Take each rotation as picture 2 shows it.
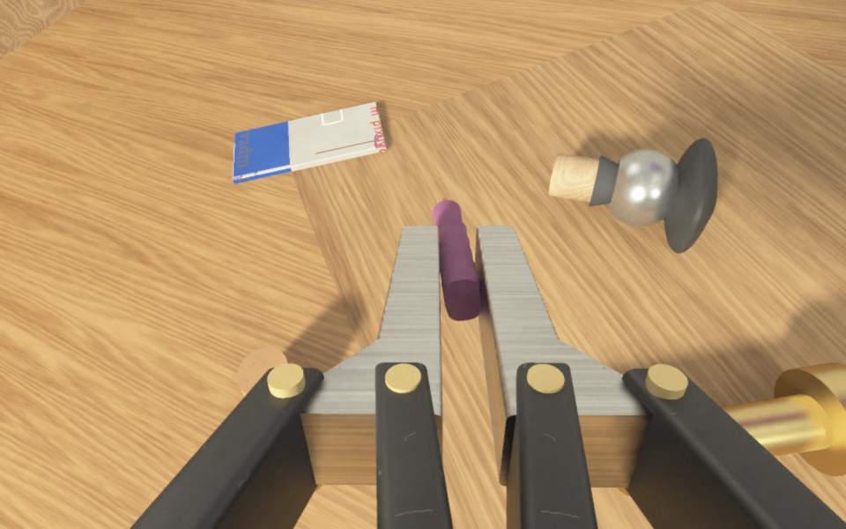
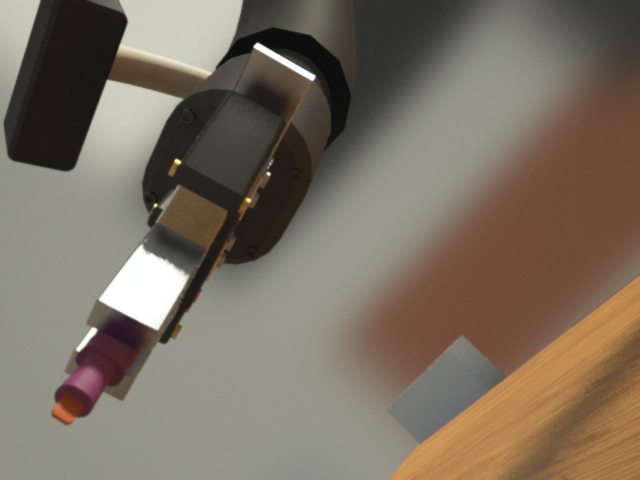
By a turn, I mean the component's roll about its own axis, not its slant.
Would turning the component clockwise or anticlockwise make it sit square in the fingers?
anticlockwise
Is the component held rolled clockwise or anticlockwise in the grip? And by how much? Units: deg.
clockwise, 8 deg
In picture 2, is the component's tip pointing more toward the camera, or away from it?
toward
